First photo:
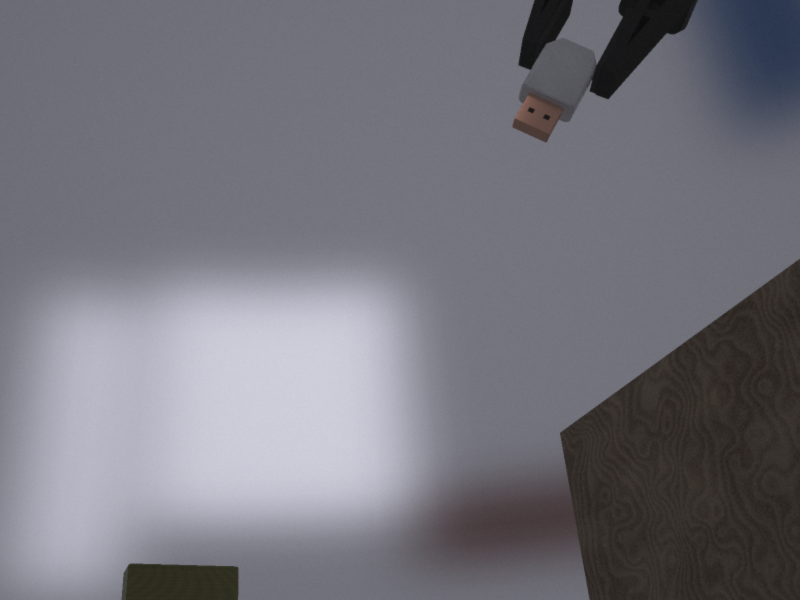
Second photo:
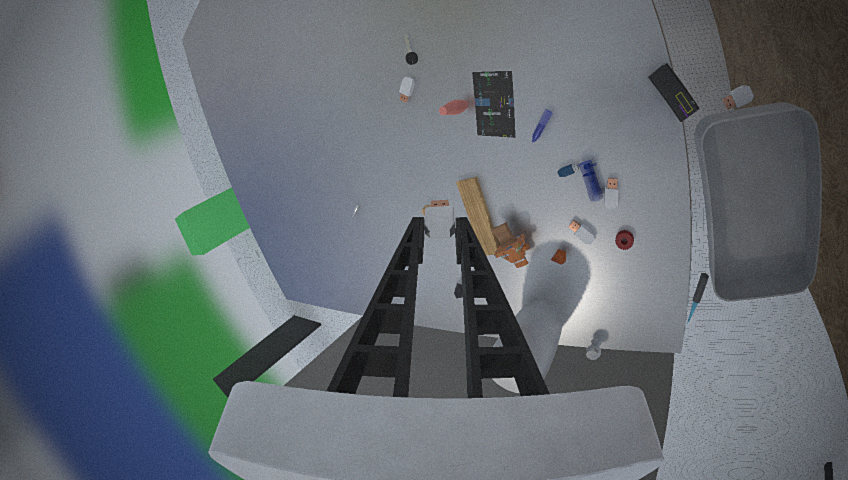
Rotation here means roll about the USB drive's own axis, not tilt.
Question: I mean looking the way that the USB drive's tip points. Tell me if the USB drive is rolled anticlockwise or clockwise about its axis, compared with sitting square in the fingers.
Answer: Anticlockwise
